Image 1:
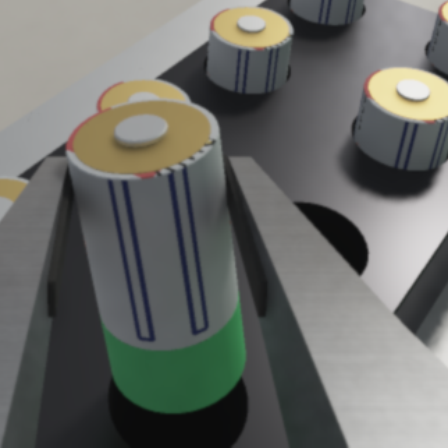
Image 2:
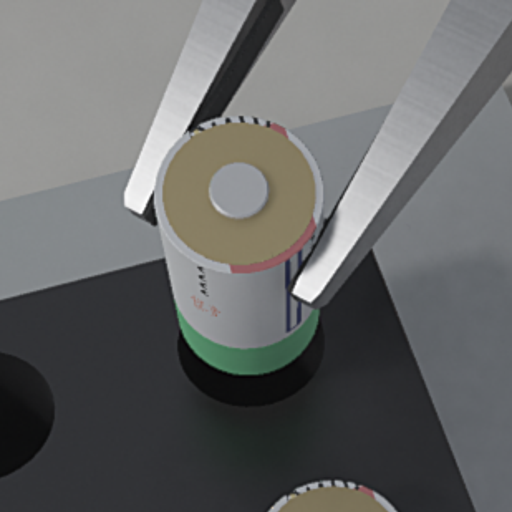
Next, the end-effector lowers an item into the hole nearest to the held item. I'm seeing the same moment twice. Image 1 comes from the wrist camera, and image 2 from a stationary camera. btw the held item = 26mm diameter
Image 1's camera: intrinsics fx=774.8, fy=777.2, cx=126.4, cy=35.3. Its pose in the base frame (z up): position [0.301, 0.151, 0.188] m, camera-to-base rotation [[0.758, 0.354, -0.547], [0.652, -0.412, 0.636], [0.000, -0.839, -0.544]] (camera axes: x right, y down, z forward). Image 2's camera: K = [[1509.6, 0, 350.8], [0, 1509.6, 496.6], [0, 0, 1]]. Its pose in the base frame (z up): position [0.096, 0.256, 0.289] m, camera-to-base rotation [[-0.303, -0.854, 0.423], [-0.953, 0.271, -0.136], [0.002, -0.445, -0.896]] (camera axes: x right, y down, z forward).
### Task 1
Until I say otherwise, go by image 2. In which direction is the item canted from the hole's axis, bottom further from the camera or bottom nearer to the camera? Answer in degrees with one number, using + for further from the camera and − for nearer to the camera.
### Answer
13
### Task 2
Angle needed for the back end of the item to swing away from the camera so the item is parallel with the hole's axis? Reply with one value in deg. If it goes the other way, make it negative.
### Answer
13
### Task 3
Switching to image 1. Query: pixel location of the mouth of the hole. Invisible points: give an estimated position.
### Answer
[177, 396]
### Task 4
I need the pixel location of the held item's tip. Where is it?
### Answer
[178, 357]
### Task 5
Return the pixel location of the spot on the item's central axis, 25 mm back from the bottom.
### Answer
[161, 253]
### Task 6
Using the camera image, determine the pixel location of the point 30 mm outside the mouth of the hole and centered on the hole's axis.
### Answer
[183, 299]
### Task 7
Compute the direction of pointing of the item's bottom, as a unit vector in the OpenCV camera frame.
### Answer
[0.15, 0.91, 0.38]
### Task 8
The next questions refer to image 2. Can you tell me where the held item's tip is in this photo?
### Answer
[248, 308]
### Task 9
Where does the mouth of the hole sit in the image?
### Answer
[251, 343]
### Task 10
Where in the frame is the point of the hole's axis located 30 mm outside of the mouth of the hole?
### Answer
[241, 250]
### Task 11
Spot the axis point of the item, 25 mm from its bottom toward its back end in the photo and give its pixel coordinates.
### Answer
[244, 256]
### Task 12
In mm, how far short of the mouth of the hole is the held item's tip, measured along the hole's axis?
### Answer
12.5 mm
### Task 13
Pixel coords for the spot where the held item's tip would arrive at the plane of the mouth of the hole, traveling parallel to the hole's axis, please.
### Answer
[252, 344]
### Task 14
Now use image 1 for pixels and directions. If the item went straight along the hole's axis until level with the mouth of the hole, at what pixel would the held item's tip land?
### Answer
[175, 396]
